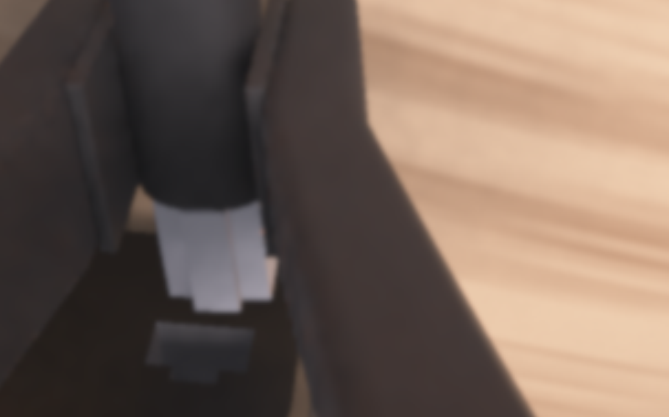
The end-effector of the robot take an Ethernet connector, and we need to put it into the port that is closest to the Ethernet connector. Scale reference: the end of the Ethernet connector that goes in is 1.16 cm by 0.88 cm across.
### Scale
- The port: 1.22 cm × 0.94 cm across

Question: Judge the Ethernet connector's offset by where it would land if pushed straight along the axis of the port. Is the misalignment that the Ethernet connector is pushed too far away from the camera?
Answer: Yes

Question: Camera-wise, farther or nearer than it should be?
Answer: Farther

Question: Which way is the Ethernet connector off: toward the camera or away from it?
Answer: Away from the camera, 1.2 mm.

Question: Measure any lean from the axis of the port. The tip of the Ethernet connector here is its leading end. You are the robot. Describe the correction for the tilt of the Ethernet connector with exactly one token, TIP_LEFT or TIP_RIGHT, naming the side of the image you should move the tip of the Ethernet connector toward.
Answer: TIP_LEFT

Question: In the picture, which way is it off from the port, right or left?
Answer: right

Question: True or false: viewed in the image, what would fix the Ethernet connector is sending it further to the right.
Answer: False
